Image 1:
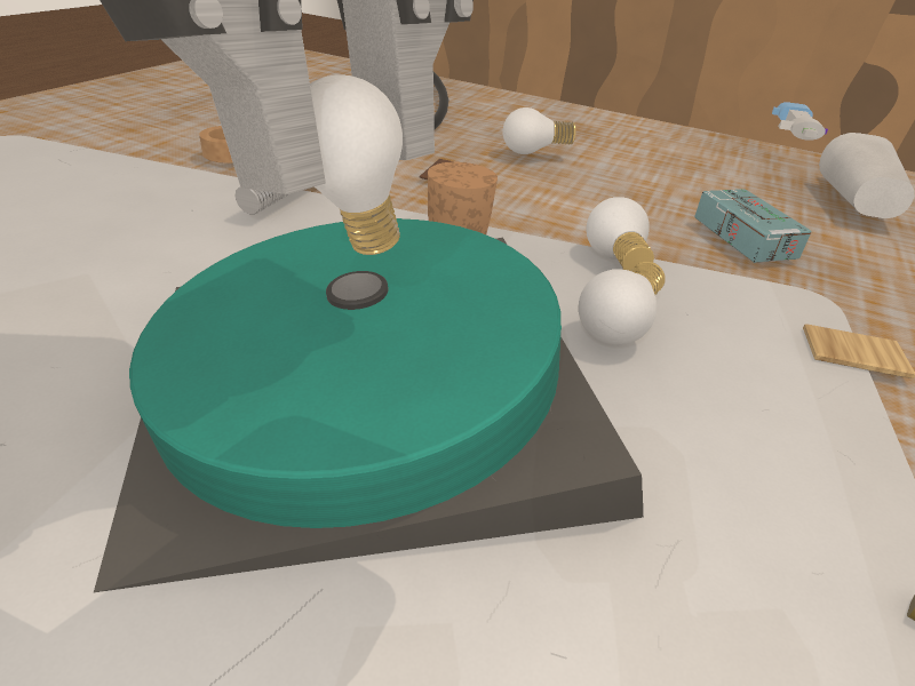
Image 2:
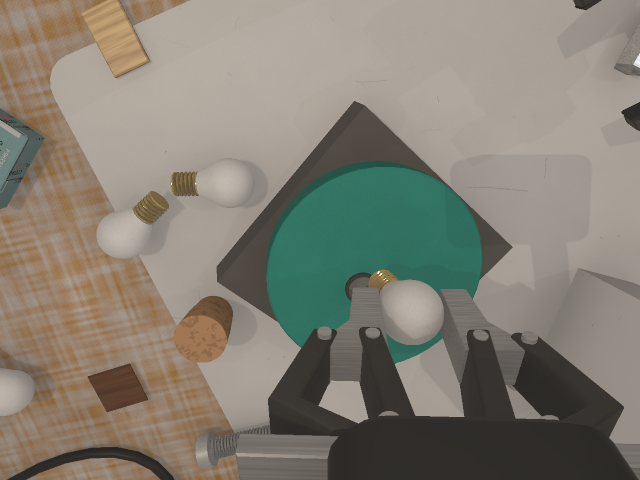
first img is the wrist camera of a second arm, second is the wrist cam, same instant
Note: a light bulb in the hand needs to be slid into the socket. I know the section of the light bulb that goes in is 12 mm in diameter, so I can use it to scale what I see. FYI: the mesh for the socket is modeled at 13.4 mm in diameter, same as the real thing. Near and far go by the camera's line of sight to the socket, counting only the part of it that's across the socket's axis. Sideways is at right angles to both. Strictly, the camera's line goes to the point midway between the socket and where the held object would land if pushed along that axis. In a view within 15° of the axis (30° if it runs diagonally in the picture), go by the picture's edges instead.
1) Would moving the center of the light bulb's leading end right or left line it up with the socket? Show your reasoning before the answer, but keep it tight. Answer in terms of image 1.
Leading end at (376, 240), socket at (356, 286)
Gap along the axis ≈ 19.1 mm
Pushed straight in, it lands at (386, 307)
Its miss has a component of 25.8 px right
Scale that way ≈ 3.87 px/mm
Offset = 25.8 / 3.87 = 6.7 mm
=> Left
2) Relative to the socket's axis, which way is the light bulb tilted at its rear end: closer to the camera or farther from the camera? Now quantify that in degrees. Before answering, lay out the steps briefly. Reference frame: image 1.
If it were straight, the light bulb would be seen about 62° from end-on
It's seen about 56° from end-on
Its rear end leans 62 - 56 = 6° closer to the camera, so its leading end points farther from the camera
=> Closer, 6°
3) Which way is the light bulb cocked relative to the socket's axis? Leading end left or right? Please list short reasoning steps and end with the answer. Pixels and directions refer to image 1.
Leading end at (376, 240)
30 mm back along its center line: (339, 121)
If it were straight, that would be at (357, 111)
The difference has a component of 19.1 px left
At about 4.93 px/mm, that's 19.1 / 4.93 = 3.9 mm
Its rear end leans asin(3.9 / 30) = 7° that way, so its leading end points right
=> Right
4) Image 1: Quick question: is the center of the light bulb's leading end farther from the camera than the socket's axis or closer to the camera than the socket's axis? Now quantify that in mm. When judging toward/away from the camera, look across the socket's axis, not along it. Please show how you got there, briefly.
Image 1: leading end at (376, 240), socket at (356, 286)
Image 2: leading end at (380, 281), socket at (362, 289)
Let g be the gap along the axis, d the offset away from image 1's camera, and s the offset to the right in image 1
s ≈ 6.7 mm
In image 1 it looks 9.9 mm out along the axis: 0.85 g + 0.52 d - 0.01 s = 9.9
In image 2 it looks 8.4 mm across the axis (right is positive): -0.92 d - 0.4 s = 8.4
Solving: g = 19.1 mm, d = -12.0 mm
=> Closer, 12.0 mm
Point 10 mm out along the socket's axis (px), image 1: (350, 253)
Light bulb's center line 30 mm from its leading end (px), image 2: (415, 316)
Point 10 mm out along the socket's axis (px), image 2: (367, 299)
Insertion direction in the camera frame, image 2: [-0.12, -0.35, 0.93]
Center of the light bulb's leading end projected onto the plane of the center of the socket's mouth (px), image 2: (369, 263)
